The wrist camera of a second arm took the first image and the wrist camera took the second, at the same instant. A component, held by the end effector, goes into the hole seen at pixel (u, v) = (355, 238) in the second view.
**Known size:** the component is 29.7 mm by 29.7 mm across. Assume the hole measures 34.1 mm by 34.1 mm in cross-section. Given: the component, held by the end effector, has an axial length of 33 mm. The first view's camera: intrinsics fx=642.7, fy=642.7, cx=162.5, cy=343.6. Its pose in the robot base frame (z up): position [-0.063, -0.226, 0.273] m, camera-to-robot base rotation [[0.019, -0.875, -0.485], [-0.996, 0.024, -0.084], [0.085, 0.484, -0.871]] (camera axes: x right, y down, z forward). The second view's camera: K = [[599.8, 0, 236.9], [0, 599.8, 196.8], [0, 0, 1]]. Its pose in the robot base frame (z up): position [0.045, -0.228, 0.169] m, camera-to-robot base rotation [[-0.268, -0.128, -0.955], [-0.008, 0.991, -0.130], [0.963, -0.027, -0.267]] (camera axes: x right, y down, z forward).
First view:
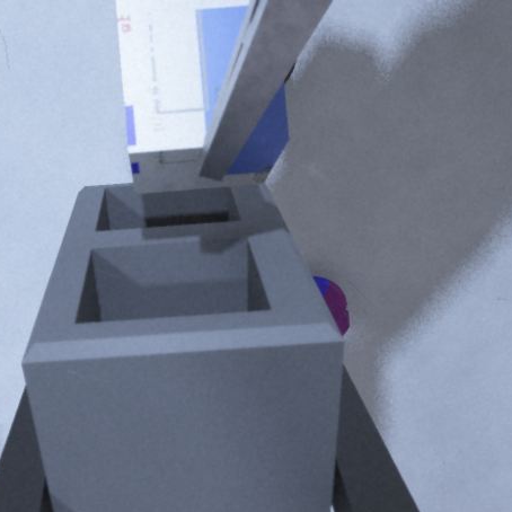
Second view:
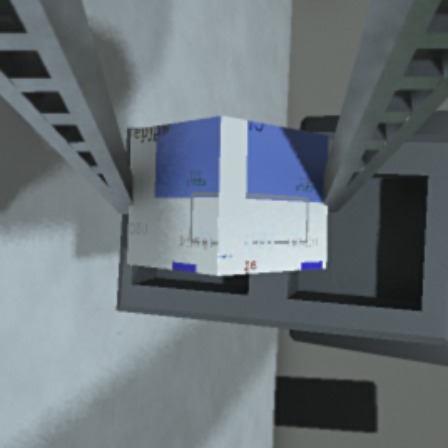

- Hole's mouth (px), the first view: [170, 275]
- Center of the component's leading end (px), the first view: [203, 170]
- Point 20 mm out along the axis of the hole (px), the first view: [163, 174]
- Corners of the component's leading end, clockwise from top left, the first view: [128, 153], [289, 139], [263, 183], [135, 194]
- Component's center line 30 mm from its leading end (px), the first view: [191, 27]
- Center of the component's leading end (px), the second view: [278, 201]
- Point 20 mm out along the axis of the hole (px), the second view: [351, 241]
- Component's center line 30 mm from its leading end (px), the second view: [180, 196]
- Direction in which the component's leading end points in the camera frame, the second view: [0.72, 0.04, 0.69]
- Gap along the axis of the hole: 15.1 mm
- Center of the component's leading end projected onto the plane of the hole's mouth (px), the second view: [288, 203]
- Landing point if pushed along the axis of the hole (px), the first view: [206, 238]

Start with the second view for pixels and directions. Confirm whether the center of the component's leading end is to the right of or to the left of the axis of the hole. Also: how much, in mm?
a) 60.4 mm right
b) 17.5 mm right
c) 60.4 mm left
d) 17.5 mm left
d

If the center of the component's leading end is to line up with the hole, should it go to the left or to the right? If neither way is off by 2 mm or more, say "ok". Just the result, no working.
Right

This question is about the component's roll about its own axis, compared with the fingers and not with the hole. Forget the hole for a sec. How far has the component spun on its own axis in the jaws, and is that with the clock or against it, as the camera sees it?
2.6 degrees with the clock

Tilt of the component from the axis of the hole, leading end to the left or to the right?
Right

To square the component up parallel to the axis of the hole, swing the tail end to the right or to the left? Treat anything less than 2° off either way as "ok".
Right

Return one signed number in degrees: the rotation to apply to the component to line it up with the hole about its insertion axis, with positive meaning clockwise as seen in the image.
2.1

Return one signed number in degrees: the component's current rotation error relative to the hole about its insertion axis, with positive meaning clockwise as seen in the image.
-2.1

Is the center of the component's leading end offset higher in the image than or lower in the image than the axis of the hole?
Higher

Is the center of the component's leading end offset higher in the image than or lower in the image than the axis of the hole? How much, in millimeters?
Higher, 9.3 mm

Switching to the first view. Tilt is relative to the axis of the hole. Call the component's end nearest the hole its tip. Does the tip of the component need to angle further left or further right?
Further left

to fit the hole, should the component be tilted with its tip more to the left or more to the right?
left

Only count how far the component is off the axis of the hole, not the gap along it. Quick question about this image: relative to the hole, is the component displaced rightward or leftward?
It's displaced rightward.

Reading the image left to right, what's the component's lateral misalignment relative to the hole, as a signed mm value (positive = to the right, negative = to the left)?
+7.8 mm
